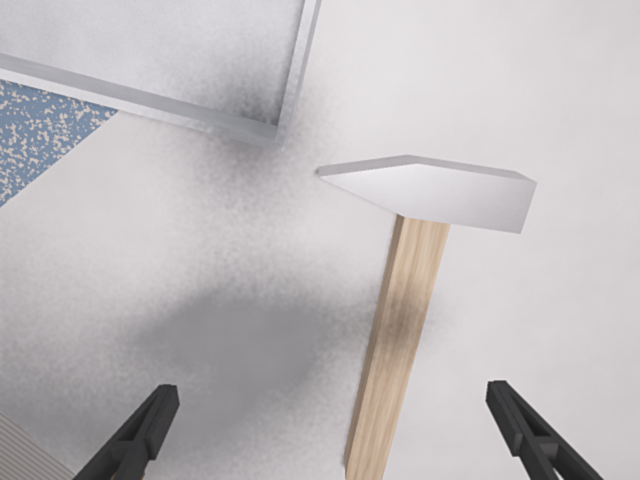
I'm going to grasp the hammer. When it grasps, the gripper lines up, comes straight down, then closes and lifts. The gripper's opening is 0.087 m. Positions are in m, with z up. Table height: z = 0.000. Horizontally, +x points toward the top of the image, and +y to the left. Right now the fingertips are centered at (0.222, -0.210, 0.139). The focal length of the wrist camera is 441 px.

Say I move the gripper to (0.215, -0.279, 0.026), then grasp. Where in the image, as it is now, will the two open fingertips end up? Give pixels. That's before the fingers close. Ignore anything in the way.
(376, 262) and (542, 259)

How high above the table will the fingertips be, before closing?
0.026 m

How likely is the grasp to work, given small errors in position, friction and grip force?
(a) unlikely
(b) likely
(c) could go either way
a
